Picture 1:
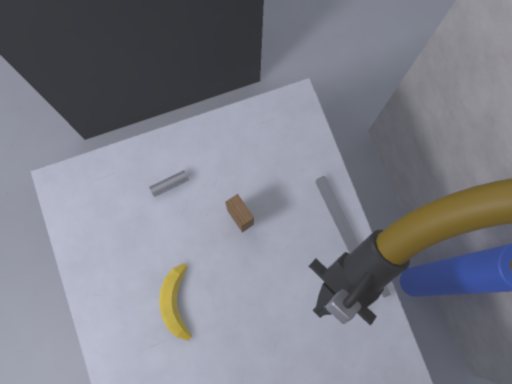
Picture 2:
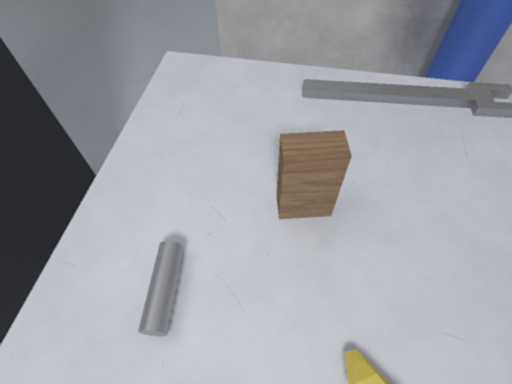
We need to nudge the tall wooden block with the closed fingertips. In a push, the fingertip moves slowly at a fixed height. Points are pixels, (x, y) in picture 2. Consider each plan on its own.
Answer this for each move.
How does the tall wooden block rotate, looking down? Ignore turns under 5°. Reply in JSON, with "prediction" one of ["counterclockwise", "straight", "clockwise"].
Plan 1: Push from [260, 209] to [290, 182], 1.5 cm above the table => {"prediction": "clockwise"}
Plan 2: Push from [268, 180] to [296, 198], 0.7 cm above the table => {"prediction": "counterclockwise"}
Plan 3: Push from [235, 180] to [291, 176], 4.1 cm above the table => {"prediction": "clockwise"}
